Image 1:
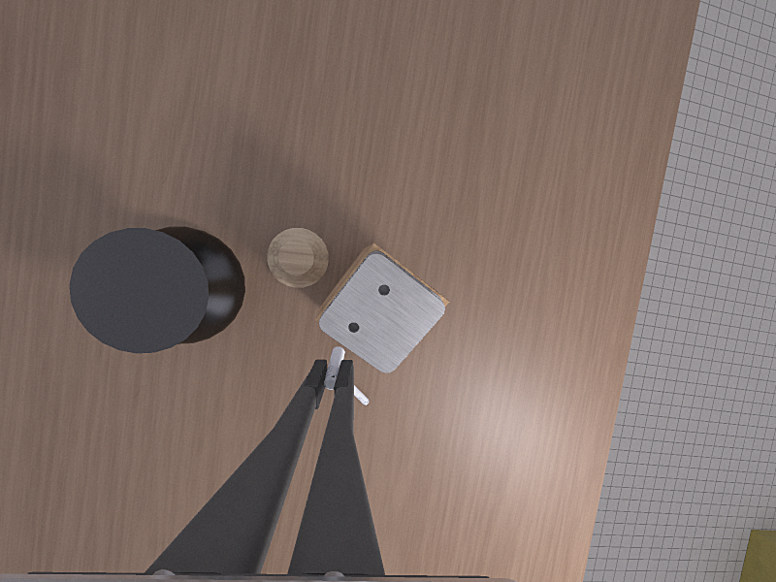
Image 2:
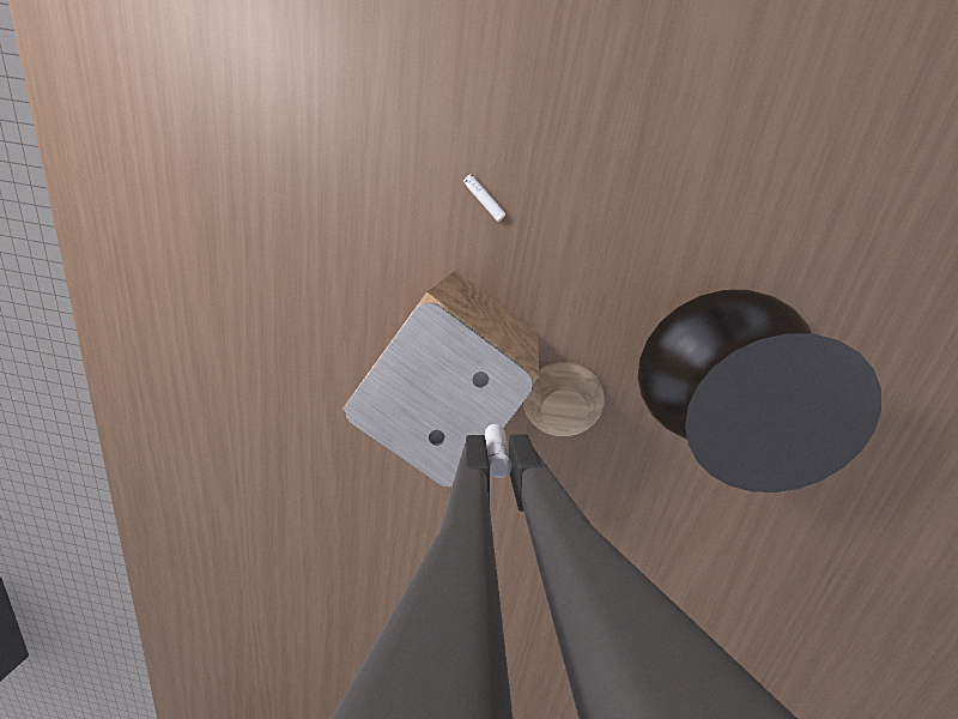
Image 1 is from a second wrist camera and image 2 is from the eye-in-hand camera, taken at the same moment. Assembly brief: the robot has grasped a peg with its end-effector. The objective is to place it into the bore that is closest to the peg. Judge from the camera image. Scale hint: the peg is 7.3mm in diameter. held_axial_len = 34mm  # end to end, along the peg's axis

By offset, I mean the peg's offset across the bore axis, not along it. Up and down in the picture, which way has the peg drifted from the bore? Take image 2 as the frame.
Down
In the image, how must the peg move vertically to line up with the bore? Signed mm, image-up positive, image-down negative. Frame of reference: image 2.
+9 mm
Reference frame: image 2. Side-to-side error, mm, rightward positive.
3 mm
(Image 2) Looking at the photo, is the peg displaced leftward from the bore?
No
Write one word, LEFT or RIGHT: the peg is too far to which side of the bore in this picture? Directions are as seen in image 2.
RIGHT
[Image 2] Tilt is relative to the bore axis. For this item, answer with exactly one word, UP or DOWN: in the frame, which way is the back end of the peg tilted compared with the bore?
UP
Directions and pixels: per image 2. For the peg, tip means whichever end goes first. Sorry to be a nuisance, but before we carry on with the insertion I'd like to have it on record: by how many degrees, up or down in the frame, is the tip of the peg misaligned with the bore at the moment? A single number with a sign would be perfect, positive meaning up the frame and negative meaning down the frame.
-2°
